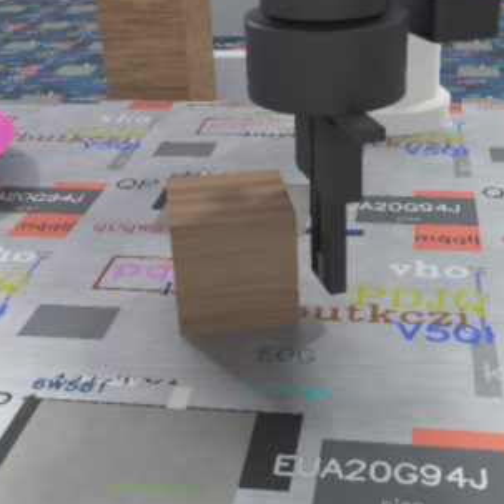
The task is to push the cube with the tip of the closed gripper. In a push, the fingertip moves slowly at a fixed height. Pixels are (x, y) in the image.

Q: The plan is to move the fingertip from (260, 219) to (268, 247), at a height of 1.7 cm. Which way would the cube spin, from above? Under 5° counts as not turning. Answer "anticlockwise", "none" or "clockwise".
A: clockwise
